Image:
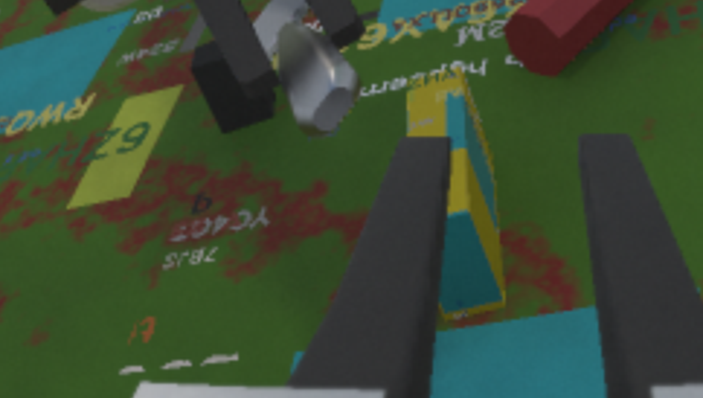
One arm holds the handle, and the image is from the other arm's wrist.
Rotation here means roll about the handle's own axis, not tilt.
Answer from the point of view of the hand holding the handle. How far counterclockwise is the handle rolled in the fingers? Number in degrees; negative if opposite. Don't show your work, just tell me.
-23

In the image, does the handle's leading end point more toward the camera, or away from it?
toward

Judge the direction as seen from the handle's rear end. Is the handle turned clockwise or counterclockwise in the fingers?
clockwise

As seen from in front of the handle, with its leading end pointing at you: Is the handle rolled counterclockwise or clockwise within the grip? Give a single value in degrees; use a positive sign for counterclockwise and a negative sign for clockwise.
+23
